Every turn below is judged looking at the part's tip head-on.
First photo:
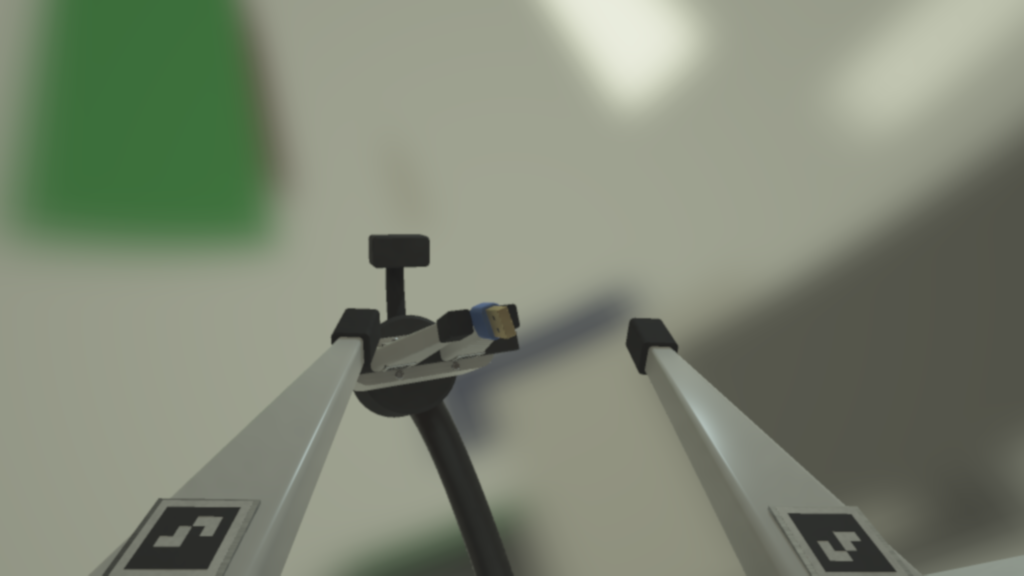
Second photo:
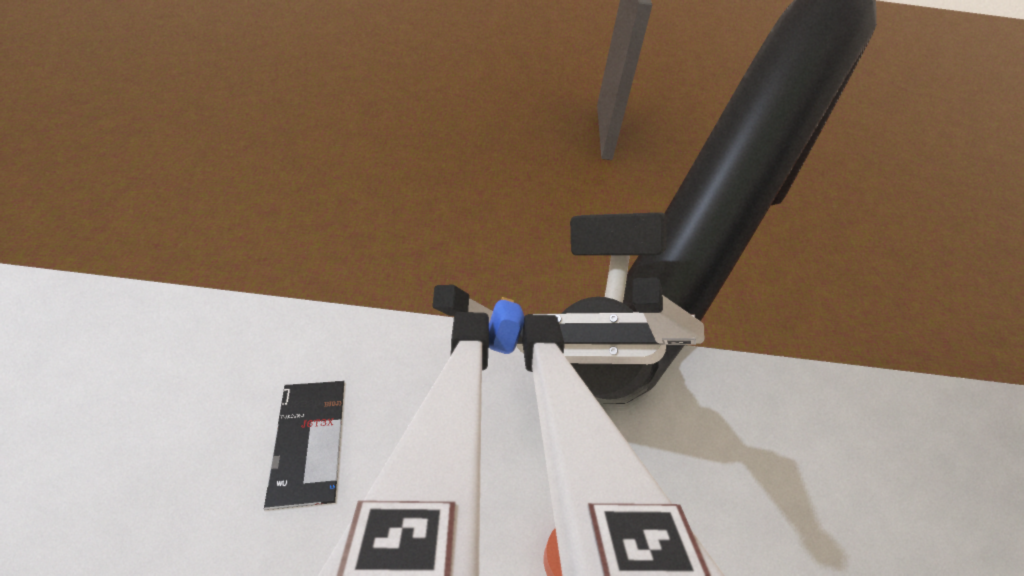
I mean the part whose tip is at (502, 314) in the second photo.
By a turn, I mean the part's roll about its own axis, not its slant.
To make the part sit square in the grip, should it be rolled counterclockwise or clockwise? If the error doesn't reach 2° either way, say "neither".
Clockwise
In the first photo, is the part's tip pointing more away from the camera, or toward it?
Toward
